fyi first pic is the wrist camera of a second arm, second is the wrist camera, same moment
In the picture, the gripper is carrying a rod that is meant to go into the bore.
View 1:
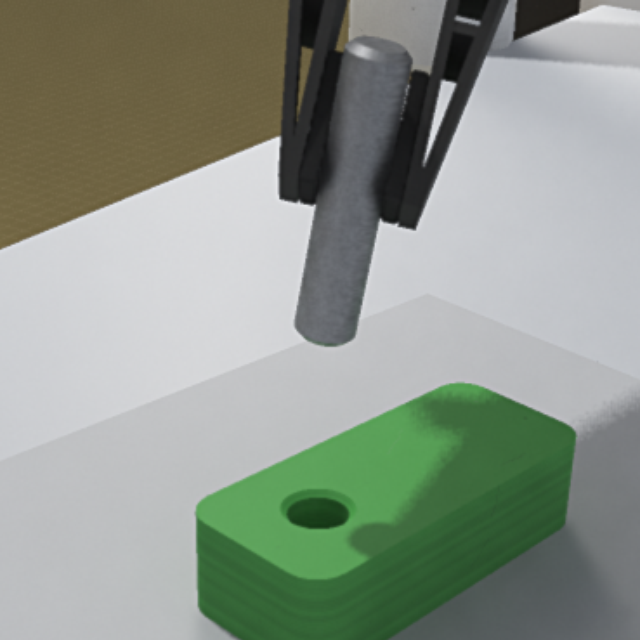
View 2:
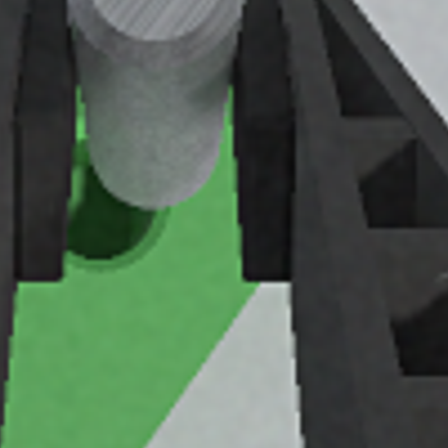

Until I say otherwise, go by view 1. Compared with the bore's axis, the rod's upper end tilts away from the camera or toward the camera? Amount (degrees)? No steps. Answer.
Toward, 1°
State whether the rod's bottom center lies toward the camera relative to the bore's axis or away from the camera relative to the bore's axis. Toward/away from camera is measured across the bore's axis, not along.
Away
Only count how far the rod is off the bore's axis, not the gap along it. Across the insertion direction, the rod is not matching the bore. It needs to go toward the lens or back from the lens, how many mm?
Toward the lens, 1 mm.
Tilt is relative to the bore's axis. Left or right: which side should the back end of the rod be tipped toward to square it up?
Left
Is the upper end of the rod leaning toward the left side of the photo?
No
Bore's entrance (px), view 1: (318, 508)
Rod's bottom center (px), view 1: (323, 335)
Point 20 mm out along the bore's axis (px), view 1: (321, 383)
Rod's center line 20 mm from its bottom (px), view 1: (350, 197)
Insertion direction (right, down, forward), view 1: [-0.08, 0.88, 0.47]
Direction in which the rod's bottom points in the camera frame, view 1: [-0.22, 0.85, 0.47]
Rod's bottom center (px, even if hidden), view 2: (154, 141)
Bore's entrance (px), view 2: (100, 195)
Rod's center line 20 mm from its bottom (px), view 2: (154, 69)
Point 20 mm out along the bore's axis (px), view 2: (138, 146)
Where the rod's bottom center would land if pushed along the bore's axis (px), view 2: (100, 208)
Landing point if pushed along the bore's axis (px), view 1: (319, 505)
